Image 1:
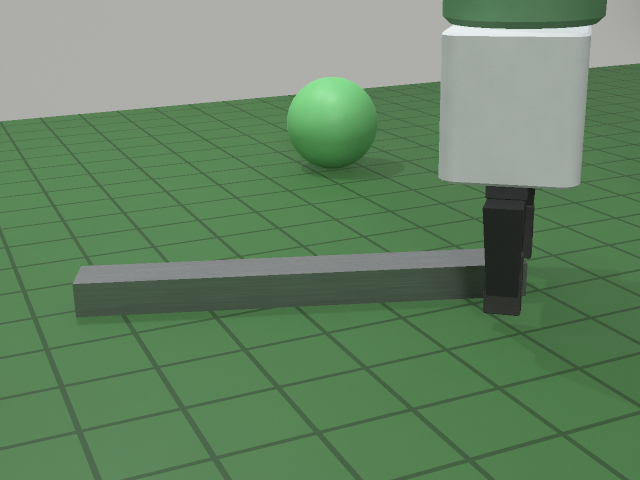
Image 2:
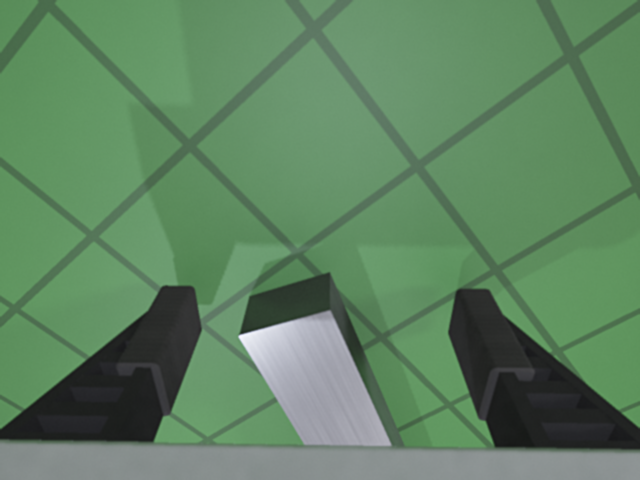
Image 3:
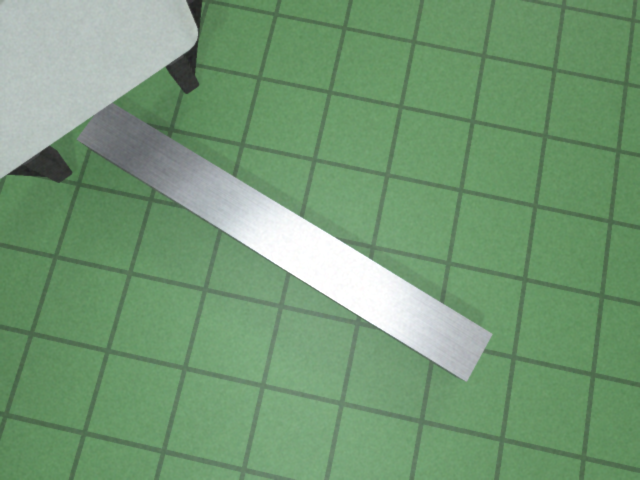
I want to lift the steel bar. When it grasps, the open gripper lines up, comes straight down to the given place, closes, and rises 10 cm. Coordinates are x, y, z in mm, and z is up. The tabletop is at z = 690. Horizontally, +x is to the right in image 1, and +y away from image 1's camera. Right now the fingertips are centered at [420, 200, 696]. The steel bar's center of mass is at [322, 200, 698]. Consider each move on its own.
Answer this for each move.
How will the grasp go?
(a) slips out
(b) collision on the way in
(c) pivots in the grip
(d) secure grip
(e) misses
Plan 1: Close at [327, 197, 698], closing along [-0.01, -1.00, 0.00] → d
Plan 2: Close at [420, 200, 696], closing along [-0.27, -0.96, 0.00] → c
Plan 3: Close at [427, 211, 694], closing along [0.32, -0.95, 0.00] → c
